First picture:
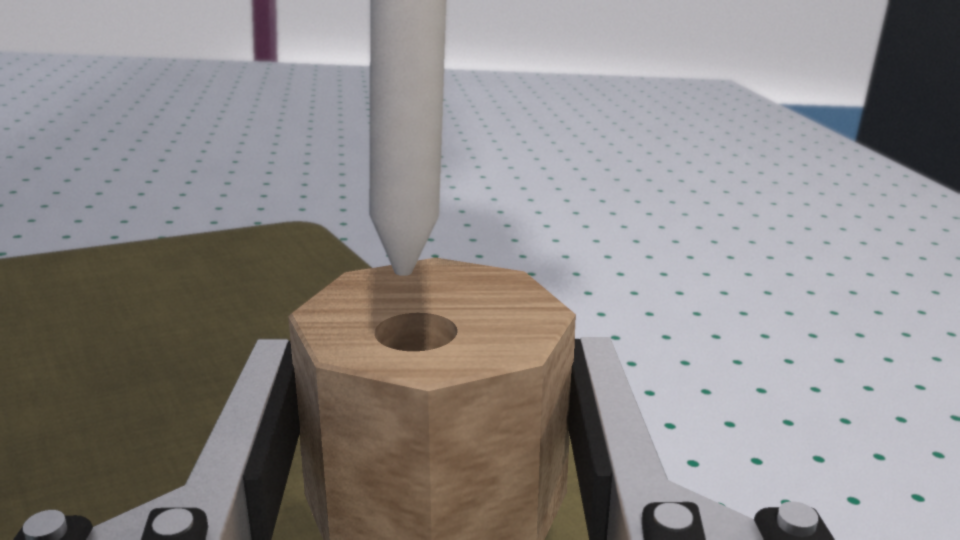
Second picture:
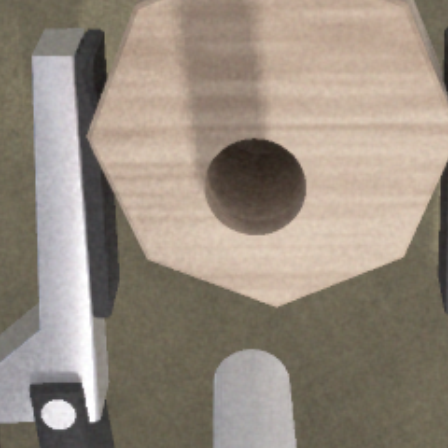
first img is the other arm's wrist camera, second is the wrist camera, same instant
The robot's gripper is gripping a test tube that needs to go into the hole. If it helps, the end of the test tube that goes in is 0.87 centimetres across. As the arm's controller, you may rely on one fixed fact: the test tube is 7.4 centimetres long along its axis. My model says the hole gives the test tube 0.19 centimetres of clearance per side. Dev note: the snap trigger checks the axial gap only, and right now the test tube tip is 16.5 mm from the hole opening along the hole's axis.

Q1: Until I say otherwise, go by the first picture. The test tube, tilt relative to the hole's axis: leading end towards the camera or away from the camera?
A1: towards
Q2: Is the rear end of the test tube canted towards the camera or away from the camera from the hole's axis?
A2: away
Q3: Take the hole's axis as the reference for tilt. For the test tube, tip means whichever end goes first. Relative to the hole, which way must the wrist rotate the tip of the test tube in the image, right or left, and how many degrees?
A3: Right, 3 degrees
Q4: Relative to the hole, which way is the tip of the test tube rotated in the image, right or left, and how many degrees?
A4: Left, 3 degrees
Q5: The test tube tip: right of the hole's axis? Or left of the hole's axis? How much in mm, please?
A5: 1.5 mm left
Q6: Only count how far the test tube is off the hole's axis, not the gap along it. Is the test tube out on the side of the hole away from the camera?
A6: No
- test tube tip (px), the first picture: (403, 272)
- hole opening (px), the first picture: (416, 331)
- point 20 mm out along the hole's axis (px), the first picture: (412, 205)
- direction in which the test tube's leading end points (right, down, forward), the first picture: [-0.05, 0.93, 0.37]
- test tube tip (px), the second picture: (250, 357)
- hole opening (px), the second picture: (255, 187)
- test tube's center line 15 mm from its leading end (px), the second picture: (252, 411)
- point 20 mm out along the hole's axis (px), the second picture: (250, 246)
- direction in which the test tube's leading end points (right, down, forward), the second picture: [-0.07, -0.38, 0.92]
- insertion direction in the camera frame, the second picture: [-0.02, -0.41, 0.91]
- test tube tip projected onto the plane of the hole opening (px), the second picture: (253, 303)
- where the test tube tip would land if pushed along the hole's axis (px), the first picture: (406, 384)
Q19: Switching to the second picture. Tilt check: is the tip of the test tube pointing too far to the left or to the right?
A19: left
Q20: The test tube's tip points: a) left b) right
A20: a
